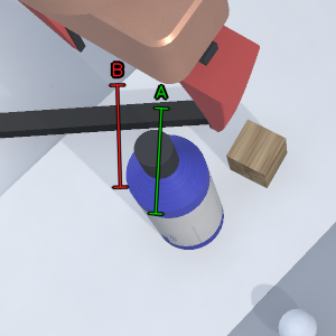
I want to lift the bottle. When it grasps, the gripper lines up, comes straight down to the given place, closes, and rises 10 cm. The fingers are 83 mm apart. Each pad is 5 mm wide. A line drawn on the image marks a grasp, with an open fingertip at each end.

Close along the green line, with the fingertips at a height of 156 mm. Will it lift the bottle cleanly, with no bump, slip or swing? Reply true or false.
true
